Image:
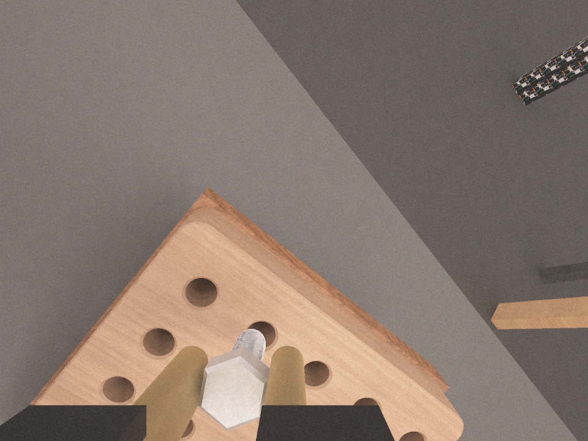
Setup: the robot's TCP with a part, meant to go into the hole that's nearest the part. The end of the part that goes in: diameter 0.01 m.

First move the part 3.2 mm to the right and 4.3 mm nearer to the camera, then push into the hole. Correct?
Not yet. That move goes the wrong way. Tilt the part's back end 6° to the right and 14° further from the camera, pivoting on its tip. Move the part 3.2 mm to the right and 4.3 mm further from the camera. Then guide it straight in.
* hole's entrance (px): (260, 336)
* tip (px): (251, 342)
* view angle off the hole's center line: 30°
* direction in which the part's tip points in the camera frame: [0.00, 0.00, 1.00]
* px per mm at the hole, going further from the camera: 2.4
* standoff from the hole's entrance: 11.3 mm
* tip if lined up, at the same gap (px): (260, 354)
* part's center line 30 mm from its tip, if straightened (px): (249, 406)
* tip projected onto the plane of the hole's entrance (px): (251, 326)
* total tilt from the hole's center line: 15°
